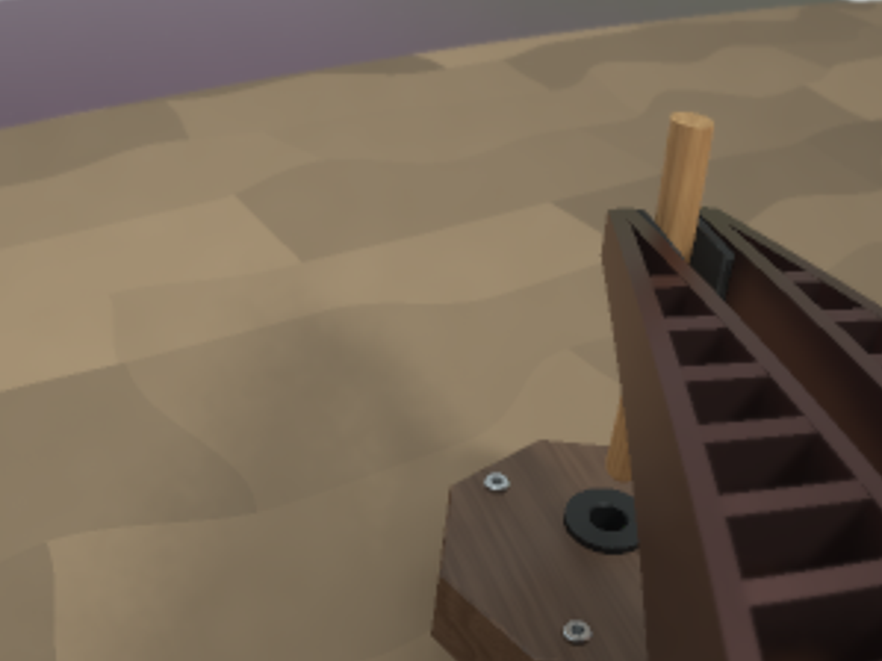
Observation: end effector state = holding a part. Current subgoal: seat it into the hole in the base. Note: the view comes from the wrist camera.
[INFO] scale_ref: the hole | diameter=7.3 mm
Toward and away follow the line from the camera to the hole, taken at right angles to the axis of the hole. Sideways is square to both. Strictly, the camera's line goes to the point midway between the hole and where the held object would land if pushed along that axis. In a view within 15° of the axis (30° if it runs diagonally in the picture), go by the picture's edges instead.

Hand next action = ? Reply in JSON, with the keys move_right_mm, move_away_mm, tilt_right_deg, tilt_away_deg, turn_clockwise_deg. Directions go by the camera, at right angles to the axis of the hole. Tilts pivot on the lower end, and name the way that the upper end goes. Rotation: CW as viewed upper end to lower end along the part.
{"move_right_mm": -0.4, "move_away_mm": 0.5, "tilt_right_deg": -1, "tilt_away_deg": 0, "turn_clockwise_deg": 0}
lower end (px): (620, 477)
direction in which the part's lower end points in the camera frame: [0.05, 0.86, 0.51]
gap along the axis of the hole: 10 mm
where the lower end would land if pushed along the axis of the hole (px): (610, 519)
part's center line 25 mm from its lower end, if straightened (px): (646, 360)
